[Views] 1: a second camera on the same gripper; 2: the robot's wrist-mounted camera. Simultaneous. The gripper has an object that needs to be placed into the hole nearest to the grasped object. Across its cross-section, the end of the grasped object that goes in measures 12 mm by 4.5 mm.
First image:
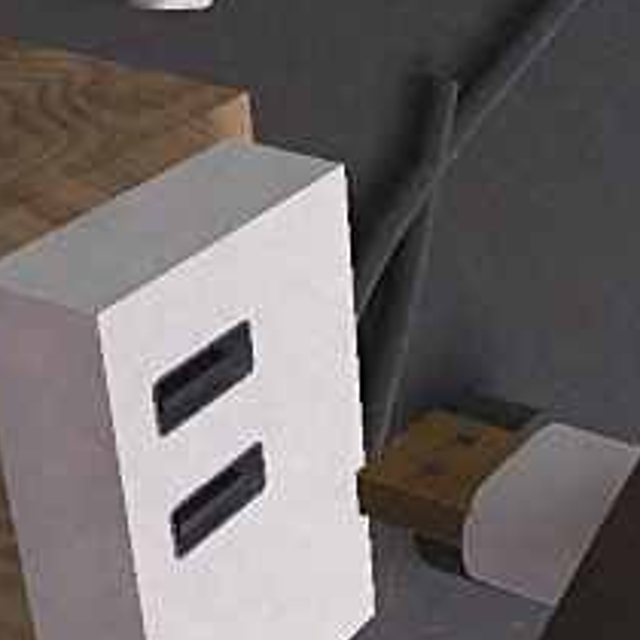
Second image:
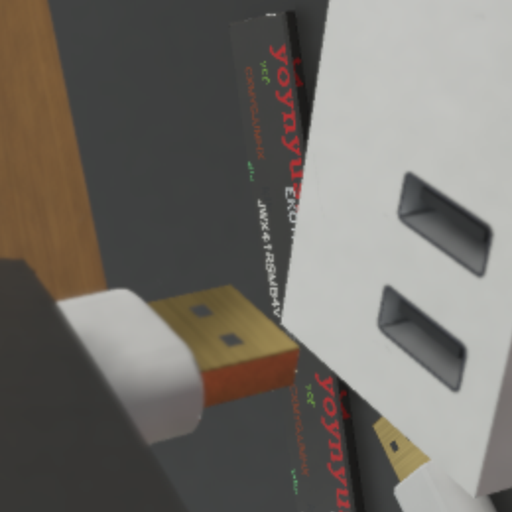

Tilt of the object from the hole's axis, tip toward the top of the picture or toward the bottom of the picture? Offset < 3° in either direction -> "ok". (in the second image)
ok
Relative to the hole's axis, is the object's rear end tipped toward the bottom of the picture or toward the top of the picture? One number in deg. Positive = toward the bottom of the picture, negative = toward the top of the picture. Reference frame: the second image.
+0.7
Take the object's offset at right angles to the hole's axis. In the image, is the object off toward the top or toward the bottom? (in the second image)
Top
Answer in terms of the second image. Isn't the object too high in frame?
Yes
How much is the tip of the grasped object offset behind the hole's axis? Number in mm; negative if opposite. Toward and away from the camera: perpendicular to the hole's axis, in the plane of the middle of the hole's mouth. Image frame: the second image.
-1.4
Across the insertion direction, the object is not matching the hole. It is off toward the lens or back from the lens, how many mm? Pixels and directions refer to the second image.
Toward the lens, 1.4 mm.
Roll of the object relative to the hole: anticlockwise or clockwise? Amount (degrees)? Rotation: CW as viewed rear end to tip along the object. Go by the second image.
1.1° clockwise
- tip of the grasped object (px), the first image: (395, 459)
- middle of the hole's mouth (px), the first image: (205, 376)
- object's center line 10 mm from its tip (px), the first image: (492, 490)
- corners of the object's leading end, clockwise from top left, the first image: (353, 471), (432, 406), (433, 448), (356, 515)
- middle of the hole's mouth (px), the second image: (420, 337)
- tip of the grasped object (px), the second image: (262, 333)
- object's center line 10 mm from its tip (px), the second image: (175, 353)
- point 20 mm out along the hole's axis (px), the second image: (257, 376)
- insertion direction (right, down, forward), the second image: [0.92, -0.14, 0.38]
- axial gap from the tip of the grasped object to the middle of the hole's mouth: 19.0 mm
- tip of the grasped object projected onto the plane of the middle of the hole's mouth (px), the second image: (418, 298)
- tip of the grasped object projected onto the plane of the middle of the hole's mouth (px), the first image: (219, 406)
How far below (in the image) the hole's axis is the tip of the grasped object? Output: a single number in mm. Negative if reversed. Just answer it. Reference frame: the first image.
+2.1
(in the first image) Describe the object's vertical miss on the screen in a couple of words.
Too far down
